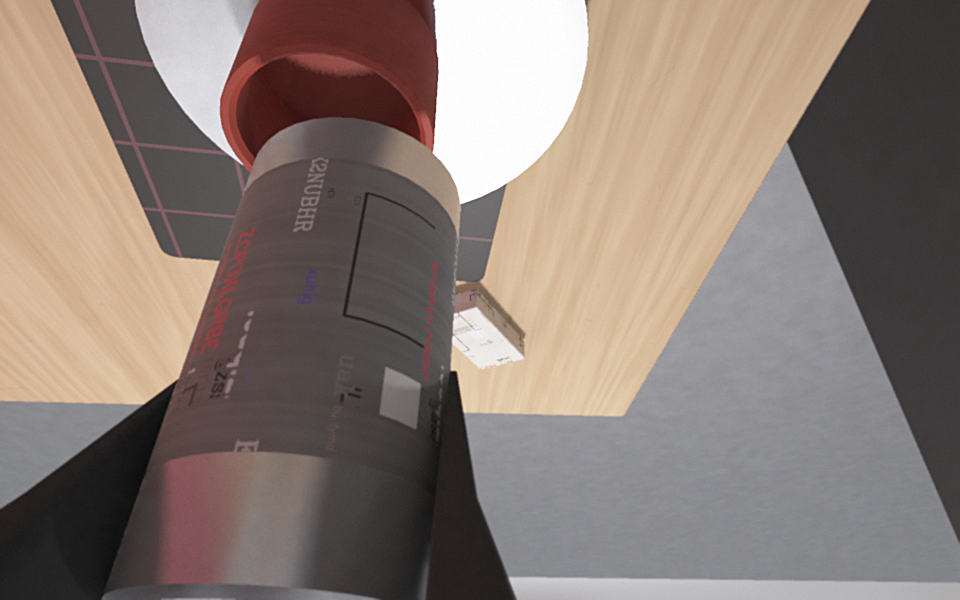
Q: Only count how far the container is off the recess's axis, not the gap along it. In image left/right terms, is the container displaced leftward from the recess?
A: No

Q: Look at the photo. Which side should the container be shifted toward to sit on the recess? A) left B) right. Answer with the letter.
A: A

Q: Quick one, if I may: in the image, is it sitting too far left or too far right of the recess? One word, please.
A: right

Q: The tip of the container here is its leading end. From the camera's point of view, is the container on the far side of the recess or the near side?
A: The near side

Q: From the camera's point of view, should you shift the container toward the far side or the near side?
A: The far side

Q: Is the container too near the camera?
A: Yes
